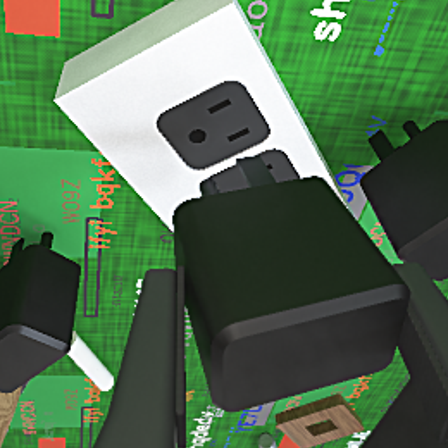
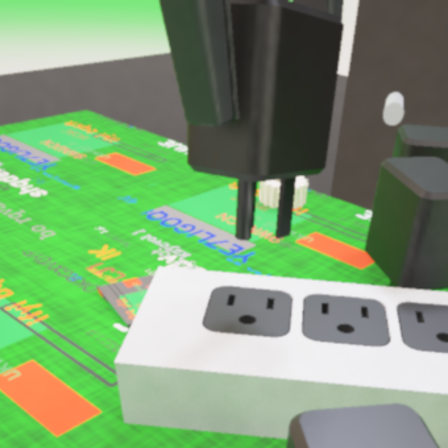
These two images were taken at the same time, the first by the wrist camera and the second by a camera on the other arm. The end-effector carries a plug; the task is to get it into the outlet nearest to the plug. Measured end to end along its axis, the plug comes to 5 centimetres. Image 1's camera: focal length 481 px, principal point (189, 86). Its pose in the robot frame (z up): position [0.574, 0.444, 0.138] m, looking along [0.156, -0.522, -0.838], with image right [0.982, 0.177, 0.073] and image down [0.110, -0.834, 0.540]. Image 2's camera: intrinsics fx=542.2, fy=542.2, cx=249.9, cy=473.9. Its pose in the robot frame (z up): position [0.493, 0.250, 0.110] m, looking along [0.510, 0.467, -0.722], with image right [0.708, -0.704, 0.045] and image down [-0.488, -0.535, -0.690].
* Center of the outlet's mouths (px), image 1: (214, 128)
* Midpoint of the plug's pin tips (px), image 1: (228, 180)
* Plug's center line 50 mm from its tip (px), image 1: (315, 356)
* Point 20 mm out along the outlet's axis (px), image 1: (222, 173)
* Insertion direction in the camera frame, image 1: [-0.07, -0.54, 0.84]
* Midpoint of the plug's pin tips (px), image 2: (254, 235)
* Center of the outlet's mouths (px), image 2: (249, 309)
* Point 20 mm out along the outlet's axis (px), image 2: (252, 246)
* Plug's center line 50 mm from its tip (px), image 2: (270, 6)
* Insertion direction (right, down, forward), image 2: [-0.04, 0.69, 0.72]
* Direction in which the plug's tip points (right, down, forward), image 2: [-0.07, 0.81, 0.58]
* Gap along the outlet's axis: 2.3 cm
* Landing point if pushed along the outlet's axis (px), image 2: (250, 308)
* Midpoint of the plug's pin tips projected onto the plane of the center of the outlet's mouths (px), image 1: (217, 128)
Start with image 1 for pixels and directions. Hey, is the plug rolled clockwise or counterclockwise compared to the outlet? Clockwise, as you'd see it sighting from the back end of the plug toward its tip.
Clockwise
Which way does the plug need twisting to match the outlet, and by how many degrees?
Counterclockwise, 29°
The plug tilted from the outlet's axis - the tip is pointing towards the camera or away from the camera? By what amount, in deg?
Away, 3°
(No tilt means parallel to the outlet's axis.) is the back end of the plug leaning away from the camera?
no
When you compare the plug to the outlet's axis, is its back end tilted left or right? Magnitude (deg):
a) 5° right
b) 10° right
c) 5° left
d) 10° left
b
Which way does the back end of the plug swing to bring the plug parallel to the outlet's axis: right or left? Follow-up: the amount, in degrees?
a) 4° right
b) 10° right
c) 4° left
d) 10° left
d
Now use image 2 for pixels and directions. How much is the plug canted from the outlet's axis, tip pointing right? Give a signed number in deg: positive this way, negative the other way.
-1
